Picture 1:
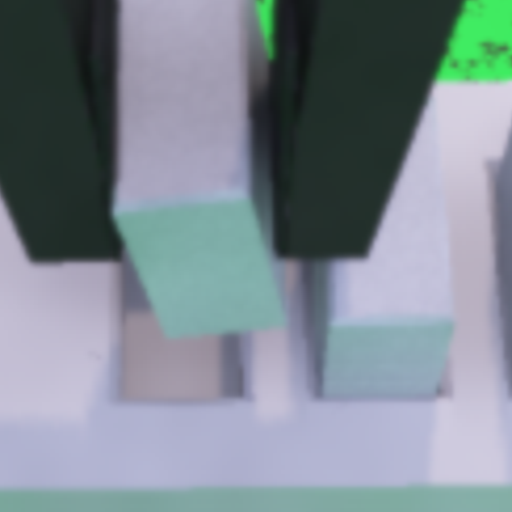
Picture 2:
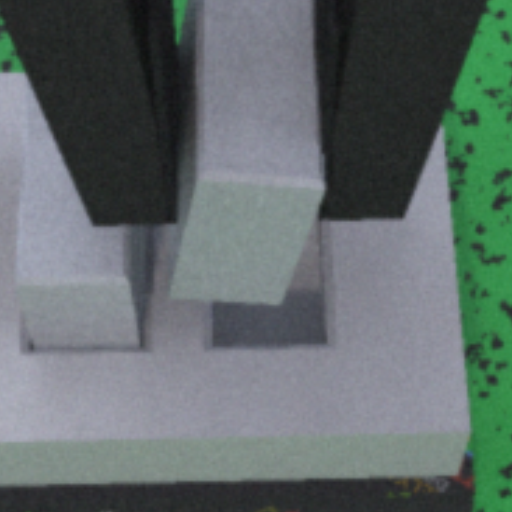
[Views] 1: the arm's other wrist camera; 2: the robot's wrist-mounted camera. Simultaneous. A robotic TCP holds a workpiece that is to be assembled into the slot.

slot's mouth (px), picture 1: (180, 278)
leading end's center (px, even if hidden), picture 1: (225, 220)
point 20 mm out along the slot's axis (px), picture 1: (175, 174)
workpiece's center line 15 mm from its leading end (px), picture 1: (199, 137)
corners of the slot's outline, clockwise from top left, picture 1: (121, 171), (238, 169), (243, 394), (117, 395)
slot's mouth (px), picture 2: (266, 235)
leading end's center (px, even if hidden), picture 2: (222, 197)
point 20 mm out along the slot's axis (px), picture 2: (266, 140)
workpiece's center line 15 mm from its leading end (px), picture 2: (243, 121)
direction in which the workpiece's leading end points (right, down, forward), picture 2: [-0.16, 0.44, 0.88]
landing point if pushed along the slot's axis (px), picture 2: (224, 243)
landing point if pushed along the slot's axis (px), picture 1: (225, 270)
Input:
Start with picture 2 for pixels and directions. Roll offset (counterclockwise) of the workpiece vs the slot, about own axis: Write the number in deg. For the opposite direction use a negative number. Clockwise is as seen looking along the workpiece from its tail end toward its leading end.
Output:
0
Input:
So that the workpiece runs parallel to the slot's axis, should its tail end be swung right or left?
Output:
left
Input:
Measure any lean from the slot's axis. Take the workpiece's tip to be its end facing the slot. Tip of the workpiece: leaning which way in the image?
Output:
Left
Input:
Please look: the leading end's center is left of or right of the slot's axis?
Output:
left
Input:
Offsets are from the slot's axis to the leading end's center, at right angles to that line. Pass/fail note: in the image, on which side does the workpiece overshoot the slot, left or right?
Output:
Left
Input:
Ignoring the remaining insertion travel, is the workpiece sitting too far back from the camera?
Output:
No.
